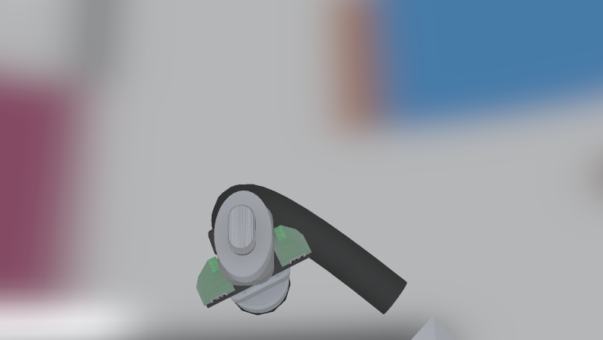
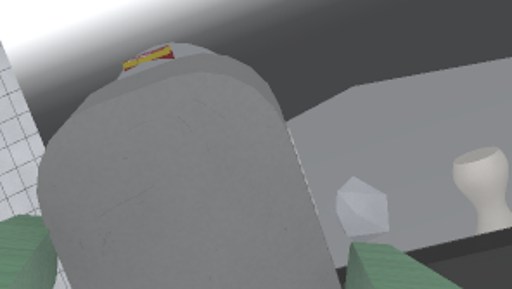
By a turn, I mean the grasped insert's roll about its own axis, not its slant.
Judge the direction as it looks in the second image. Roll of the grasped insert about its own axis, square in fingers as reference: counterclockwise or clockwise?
Counterclockwise
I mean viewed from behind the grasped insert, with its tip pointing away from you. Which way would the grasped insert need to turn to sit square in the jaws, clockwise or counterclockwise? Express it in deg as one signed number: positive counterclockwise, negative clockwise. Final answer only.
-25
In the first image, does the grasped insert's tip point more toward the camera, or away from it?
Toward
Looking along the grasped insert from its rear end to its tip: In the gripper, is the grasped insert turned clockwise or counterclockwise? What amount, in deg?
Counterclockwise, 25°
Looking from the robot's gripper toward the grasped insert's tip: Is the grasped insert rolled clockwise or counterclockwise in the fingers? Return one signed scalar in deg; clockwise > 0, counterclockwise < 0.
-25
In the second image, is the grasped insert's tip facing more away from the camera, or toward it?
Away
